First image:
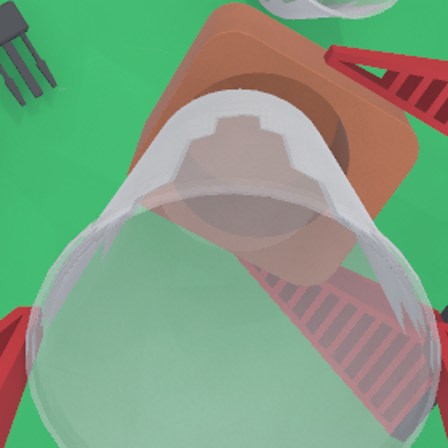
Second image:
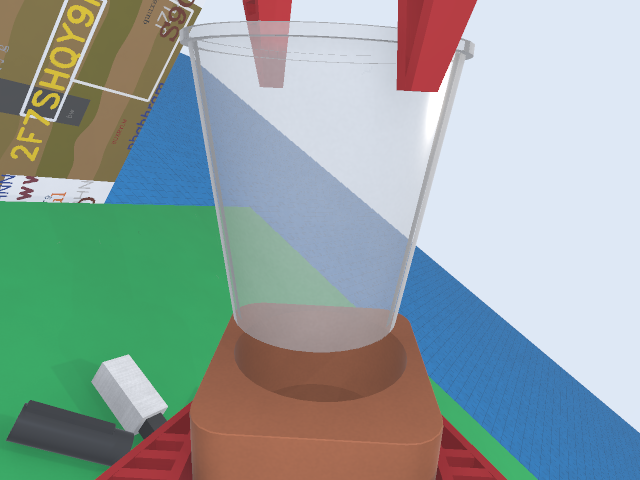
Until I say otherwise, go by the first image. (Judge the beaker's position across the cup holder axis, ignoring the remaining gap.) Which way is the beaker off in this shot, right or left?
It's off to the left.
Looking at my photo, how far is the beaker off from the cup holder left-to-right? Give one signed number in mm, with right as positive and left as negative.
-4.5 mm
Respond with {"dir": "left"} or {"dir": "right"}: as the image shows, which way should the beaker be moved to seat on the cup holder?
{"dir": "right"}
